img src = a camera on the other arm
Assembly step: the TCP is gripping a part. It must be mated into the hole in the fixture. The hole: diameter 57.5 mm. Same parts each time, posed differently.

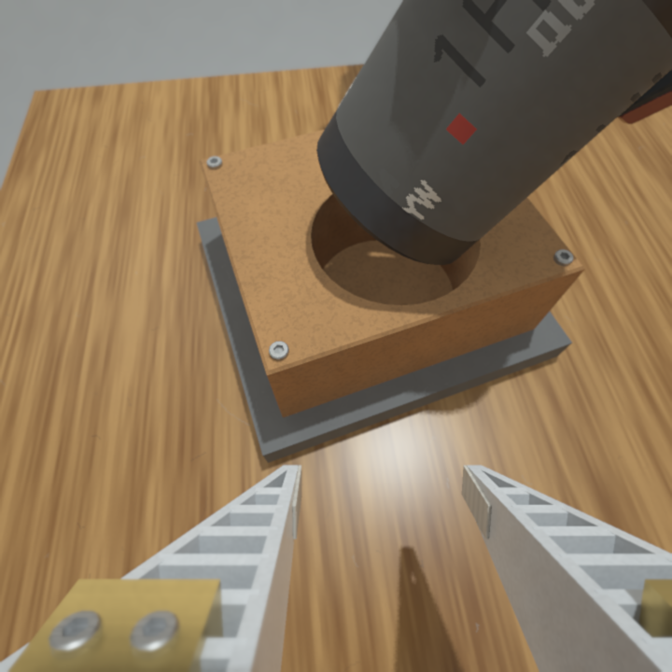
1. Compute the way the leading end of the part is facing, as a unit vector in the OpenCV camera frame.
[-0.53, 0.52, 0.67]

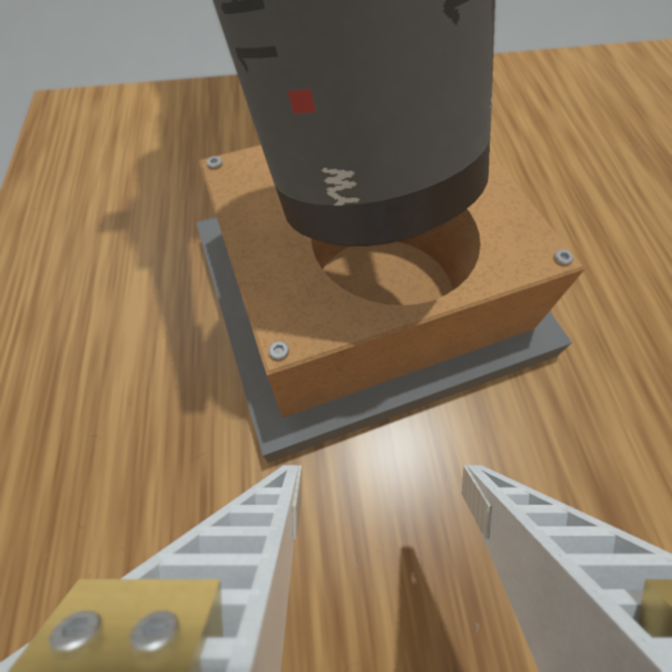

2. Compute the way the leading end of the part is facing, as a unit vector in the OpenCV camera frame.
[0.22, 0.69, 0.69]

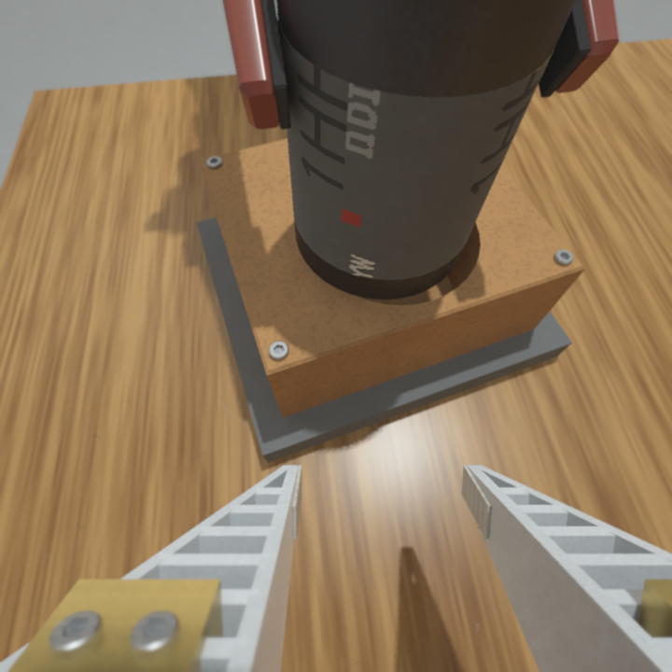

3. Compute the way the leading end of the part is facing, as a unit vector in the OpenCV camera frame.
[-0.02, 0.47, 0.88]

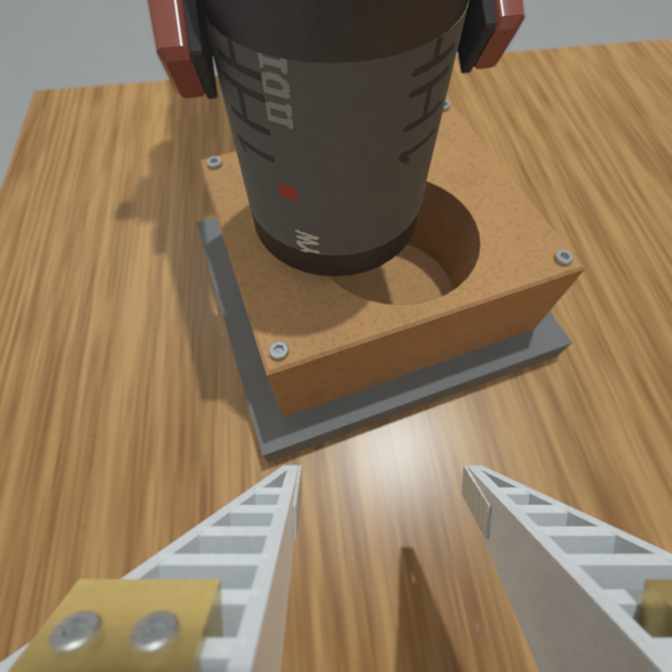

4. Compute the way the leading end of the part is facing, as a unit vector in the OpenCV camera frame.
[0.01, 0.47, 0.88]

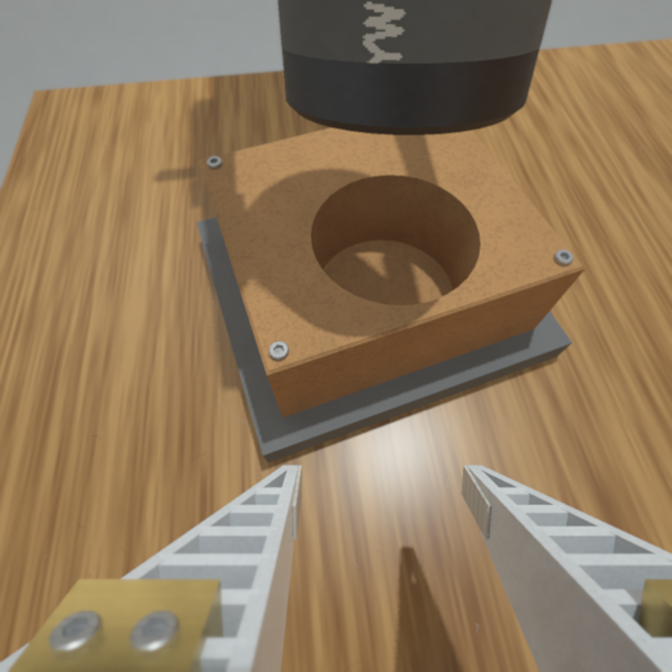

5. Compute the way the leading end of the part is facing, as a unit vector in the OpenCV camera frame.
[0.02, 0.75, 0.66]

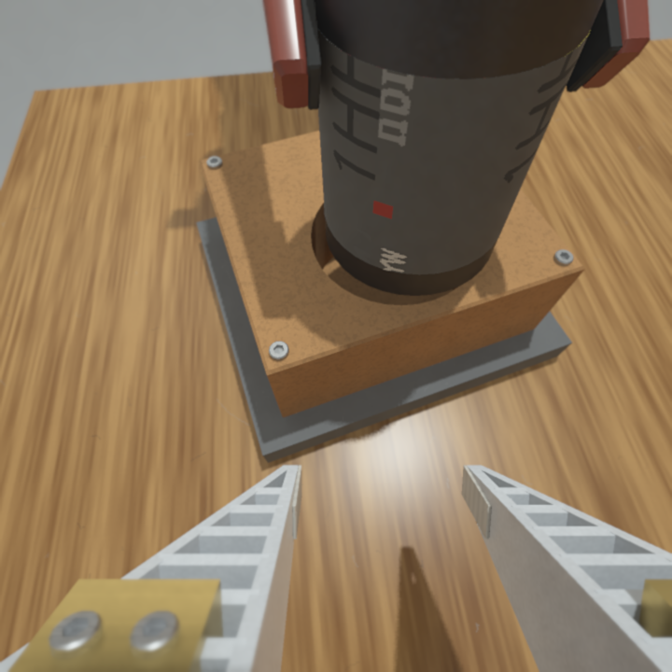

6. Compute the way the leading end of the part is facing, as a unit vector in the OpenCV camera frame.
[0.03, 0.50, 0.87]
